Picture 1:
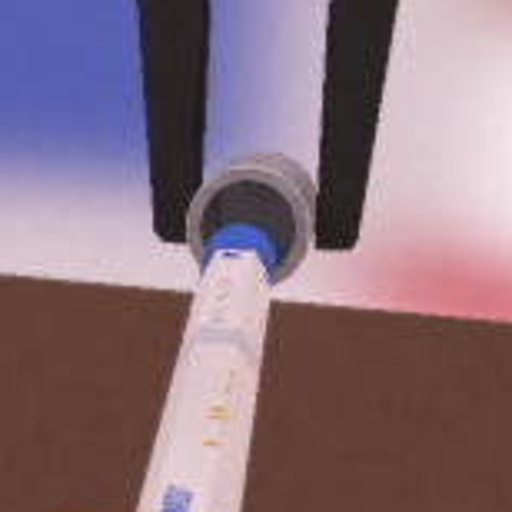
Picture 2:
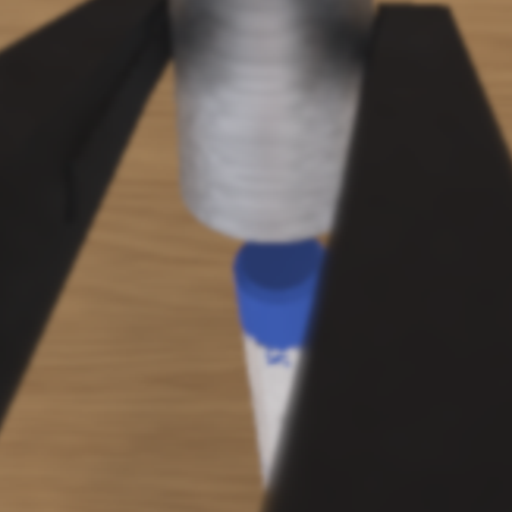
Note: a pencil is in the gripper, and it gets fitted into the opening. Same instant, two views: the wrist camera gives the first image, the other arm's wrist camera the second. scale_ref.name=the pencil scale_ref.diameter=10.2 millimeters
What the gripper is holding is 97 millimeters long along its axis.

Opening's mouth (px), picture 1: [248, 229]
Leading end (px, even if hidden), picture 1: [240, 256]
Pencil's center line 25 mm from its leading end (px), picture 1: [226, 322]
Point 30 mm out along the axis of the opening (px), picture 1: [227, 257]
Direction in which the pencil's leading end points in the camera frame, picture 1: [0.09, -0.48, 0.87]
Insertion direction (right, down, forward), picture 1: [0.12, -0.29, 0.95]
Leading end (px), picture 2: [279, 259]
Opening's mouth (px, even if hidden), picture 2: [275, 183]
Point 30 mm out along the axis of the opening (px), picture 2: [278, 402]
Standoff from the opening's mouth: 11.7 mm
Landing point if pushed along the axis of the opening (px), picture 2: [278, 169]
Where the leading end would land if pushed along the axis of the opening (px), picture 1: [247, 245]
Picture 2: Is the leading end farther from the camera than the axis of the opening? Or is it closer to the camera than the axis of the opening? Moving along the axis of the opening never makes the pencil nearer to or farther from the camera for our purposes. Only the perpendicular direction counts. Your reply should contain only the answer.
Farther
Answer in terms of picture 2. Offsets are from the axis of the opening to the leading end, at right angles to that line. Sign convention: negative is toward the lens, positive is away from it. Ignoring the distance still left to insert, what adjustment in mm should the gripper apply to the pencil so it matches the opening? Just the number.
-2.4
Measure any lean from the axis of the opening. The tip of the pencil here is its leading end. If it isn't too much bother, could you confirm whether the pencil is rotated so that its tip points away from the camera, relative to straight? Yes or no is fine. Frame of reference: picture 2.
No
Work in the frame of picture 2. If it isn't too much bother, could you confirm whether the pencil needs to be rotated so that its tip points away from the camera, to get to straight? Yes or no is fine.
Yes
